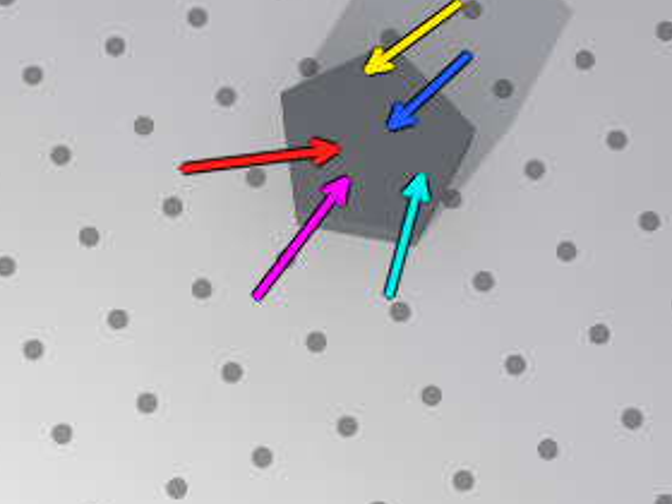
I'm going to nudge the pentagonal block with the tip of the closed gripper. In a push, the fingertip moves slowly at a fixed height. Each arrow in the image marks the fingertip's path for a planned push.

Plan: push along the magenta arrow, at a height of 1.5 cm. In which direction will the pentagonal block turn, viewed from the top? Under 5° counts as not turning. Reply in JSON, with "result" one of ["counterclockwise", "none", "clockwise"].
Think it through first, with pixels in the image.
The push goes from [257, 295] to [344, 181].
In the image, it goes mostly up.
The center of mass is at [371, 148].
The push's line passes through the center of mass.
Pushing up, through the center of mass, slides it with almost no turn.
Answer: {"result": "none"}
